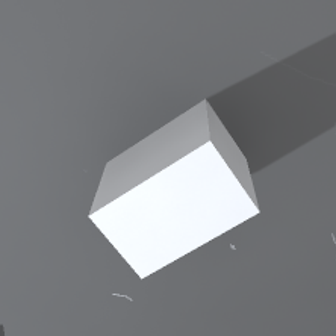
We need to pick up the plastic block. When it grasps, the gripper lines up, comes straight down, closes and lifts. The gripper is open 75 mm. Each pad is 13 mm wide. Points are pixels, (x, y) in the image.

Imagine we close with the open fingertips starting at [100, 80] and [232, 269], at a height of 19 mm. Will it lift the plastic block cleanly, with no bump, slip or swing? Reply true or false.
true
